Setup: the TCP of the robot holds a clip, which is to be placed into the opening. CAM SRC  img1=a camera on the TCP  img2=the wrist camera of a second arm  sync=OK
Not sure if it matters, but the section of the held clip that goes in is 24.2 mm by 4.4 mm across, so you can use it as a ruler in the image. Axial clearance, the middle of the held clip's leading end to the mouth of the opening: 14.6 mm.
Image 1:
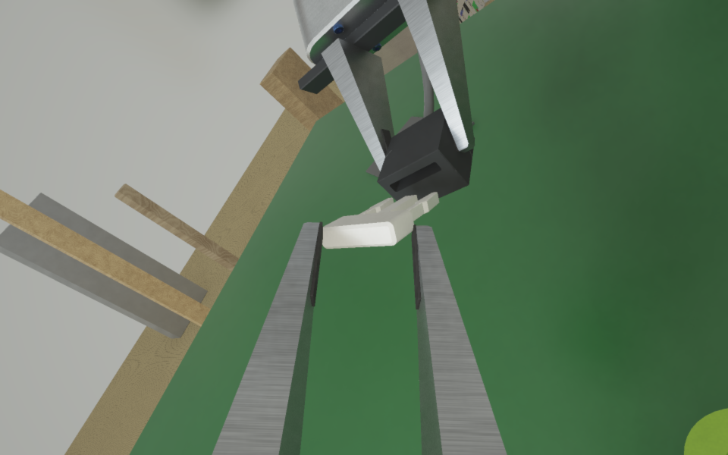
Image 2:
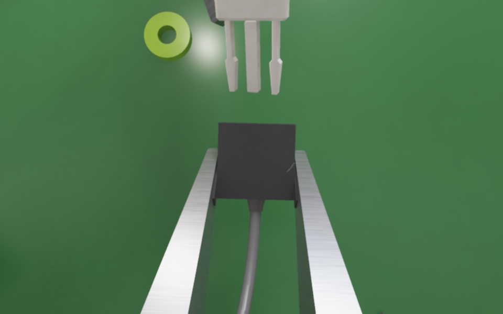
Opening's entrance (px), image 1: [414, 177]
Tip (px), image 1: [412, 200]
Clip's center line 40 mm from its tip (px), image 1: [359, 234]
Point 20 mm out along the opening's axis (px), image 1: [406, 212]
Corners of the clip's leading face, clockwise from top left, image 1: [387, 198], [437, 191], [439, 203], [389, 208]
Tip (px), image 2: [254, 91]
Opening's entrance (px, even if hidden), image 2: [257, 124]
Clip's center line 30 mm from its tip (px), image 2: [251, 15]
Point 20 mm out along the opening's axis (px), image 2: [259, 79]
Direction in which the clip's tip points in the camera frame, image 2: [0.03, 0.85, 0.52]
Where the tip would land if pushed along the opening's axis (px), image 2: [253, 124]
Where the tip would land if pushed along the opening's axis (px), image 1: [418, 175]
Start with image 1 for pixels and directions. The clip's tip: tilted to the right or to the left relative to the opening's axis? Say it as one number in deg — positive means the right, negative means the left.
+20.4
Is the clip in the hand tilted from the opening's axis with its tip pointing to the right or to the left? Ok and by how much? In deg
Right, 20.4 deg
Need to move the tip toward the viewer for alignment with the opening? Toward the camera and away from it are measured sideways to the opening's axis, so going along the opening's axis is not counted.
No
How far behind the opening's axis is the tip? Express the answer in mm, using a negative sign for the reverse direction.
-1.5
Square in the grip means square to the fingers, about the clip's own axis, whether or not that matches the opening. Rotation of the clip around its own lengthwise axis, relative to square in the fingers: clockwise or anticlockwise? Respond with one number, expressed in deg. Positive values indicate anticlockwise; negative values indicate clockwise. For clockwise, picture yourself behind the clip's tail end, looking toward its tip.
+17.2
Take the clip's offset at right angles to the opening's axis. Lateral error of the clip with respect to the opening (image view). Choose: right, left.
Right
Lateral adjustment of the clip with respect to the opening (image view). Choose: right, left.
Left
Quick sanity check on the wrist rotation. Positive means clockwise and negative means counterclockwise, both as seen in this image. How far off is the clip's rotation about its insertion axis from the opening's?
17.0°
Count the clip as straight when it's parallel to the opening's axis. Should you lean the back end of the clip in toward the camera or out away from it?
away
